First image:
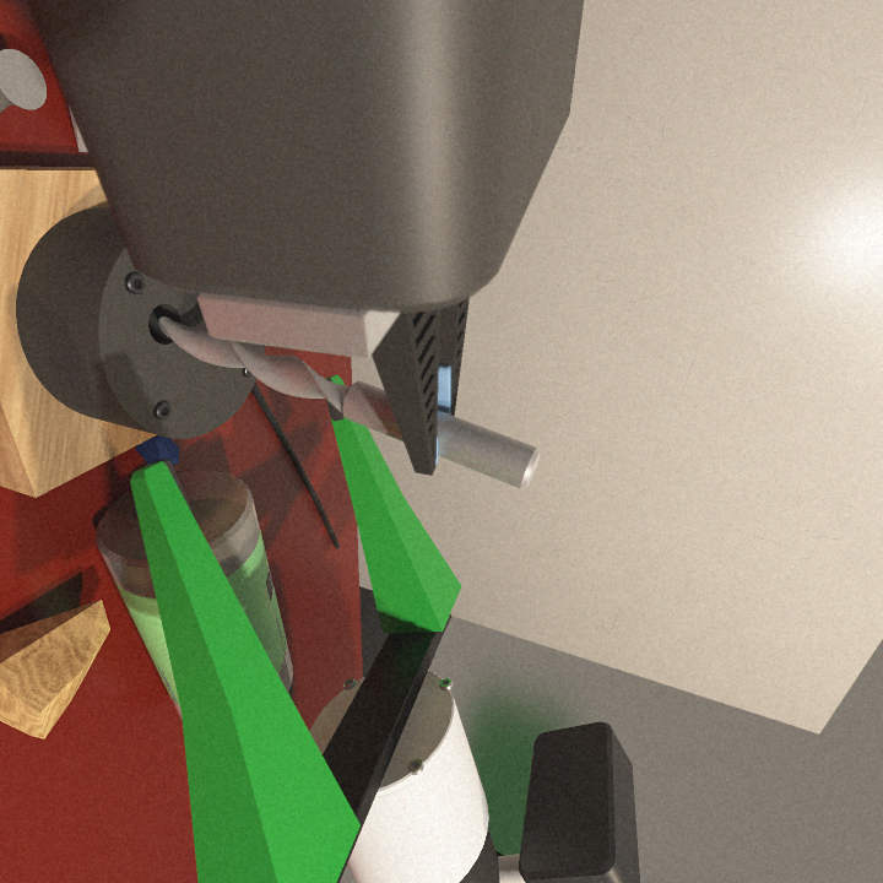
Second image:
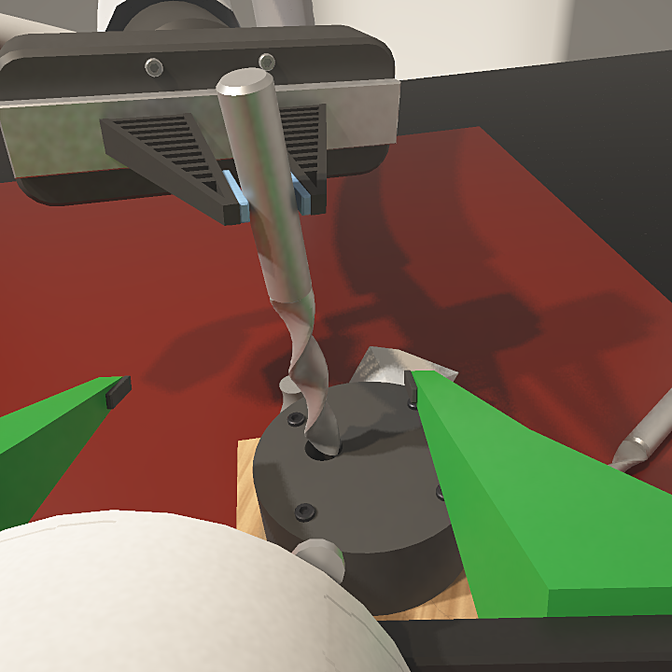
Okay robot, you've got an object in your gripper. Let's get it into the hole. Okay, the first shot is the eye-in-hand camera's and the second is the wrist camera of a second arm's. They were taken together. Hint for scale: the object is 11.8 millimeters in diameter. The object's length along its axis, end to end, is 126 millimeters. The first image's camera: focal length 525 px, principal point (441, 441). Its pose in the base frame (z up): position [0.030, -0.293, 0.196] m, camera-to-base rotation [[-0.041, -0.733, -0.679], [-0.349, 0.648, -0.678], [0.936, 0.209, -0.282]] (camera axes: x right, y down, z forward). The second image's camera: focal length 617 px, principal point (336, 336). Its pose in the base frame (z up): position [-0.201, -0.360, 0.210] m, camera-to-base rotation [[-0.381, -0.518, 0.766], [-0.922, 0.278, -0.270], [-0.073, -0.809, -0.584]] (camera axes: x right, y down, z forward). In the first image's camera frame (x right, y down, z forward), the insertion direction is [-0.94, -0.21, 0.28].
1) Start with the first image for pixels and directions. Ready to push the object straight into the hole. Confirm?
No. Swing the object's back end 9 degrees up in the image, pivoting on its leading end. Shift the object 1.1 mm up in the image and 0.8 mm closer to the camera. Then guide it straight in.
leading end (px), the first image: (170, 328)
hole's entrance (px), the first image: (165, 324)
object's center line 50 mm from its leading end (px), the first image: (296, 377)
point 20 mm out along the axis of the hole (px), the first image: (215, 333)
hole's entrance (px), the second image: (323, 446)
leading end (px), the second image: (324, 445)
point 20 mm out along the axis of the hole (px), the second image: (318, 403)
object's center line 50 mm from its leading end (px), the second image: (301, 342)
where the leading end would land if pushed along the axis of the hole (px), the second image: (325, 449)
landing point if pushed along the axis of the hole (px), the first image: (166, 328)
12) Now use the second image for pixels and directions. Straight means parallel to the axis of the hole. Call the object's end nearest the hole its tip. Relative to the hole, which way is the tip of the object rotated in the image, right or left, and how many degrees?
Right, 3 degrees
